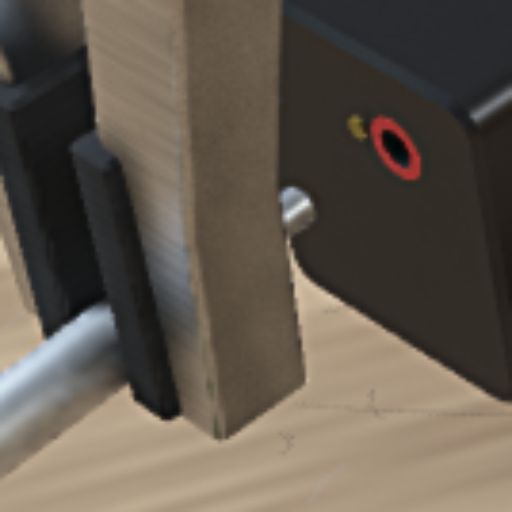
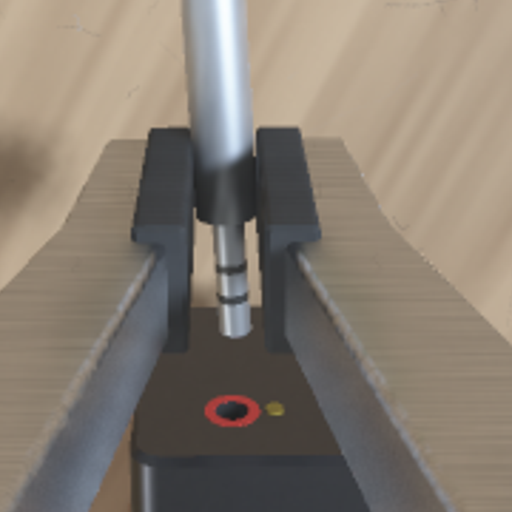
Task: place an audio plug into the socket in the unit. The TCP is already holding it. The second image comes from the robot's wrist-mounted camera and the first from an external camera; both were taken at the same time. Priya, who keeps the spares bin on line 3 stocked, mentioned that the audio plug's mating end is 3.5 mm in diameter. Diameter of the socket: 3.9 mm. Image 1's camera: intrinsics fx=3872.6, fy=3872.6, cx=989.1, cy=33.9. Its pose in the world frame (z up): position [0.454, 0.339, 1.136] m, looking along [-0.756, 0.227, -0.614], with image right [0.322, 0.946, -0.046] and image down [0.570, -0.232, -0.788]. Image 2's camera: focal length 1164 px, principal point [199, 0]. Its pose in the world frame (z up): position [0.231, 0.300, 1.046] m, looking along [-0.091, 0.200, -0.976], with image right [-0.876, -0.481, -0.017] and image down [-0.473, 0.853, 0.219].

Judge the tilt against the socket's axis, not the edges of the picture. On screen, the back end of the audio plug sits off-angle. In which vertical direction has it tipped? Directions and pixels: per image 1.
Down
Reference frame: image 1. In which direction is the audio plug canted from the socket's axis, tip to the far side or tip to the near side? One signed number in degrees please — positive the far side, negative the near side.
2
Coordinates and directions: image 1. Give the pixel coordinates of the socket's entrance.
[396, 148]
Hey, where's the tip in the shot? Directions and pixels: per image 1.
[304, 201]
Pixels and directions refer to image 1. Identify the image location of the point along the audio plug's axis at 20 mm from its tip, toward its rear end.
[124, 334]
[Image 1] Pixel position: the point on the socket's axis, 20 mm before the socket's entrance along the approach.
[214, 270]
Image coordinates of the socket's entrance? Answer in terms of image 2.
[232, 411]
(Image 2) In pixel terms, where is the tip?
[235, 333]
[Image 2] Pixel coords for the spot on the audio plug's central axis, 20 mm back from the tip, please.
[223, 160]
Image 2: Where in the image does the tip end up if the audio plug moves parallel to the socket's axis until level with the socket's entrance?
[236, 412]
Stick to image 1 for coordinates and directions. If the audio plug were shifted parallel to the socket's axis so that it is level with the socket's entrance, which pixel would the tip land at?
[392, 143]
